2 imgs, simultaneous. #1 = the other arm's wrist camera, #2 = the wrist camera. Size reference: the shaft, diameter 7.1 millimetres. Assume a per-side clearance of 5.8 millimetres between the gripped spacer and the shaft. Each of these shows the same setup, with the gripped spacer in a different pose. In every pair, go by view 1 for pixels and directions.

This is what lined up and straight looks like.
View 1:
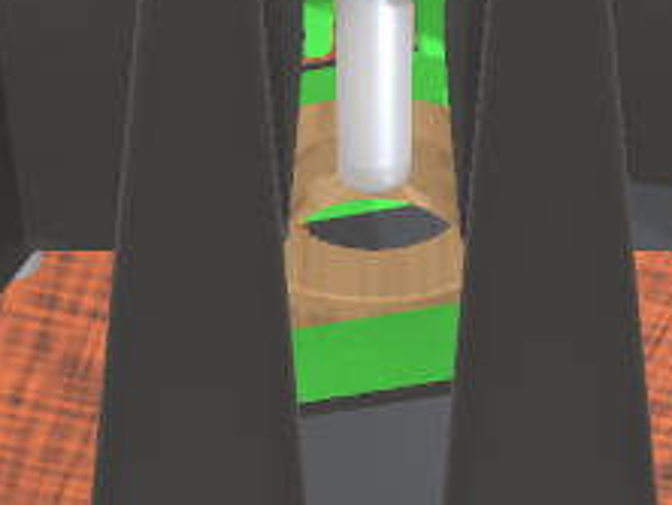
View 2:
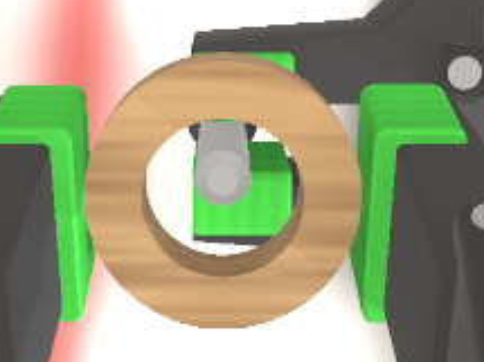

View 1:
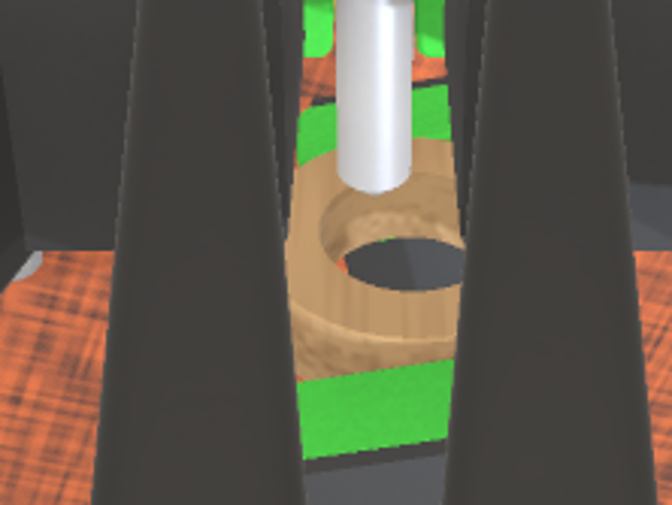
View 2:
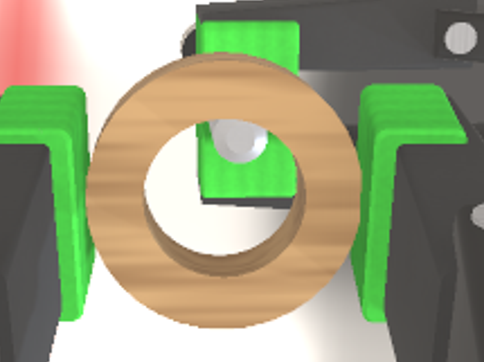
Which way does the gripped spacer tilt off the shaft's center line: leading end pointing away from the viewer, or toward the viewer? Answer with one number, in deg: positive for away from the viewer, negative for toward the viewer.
0
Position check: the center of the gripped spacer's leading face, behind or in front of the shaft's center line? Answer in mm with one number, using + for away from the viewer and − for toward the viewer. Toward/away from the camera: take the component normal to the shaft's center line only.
3
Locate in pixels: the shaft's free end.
(374, 182)

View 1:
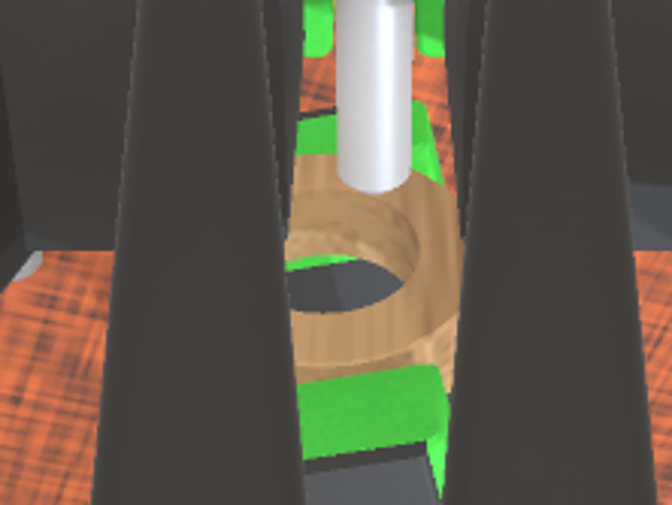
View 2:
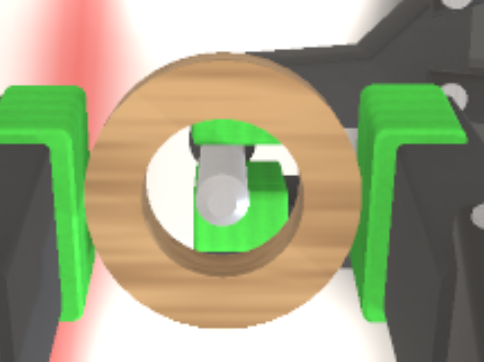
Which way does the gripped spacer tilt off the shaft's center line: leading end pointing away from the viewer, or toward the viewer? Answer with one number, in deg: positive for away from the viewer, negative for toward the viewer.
0
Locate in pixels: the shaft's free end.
(374, 182)

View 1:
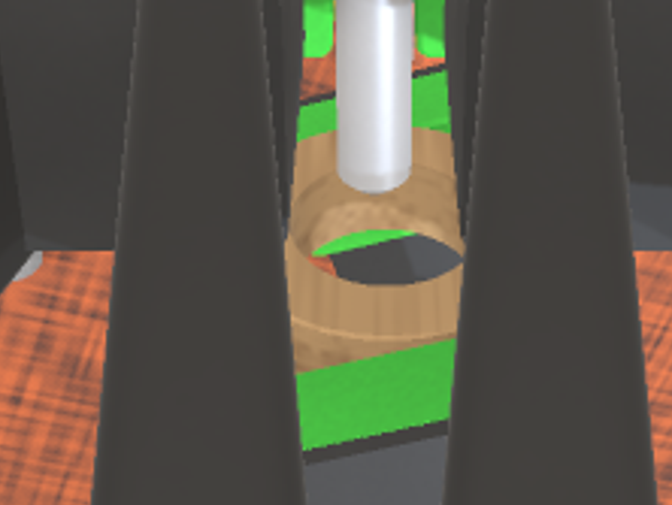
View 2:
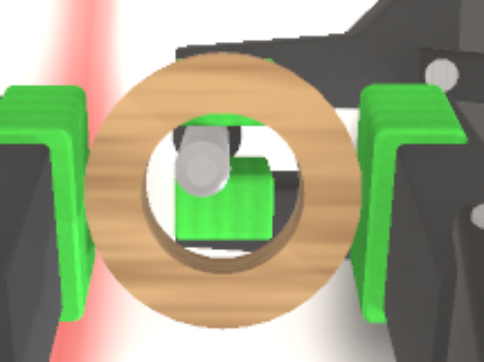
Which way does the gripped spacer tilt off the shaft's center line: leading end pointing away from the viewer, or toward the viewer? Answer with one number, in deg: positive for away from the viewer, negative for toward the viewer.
0
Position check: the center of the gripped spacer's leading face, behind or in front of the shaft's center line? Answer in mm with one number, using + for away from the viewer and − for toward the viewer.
-3
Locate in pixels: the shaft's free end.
(374, 182)
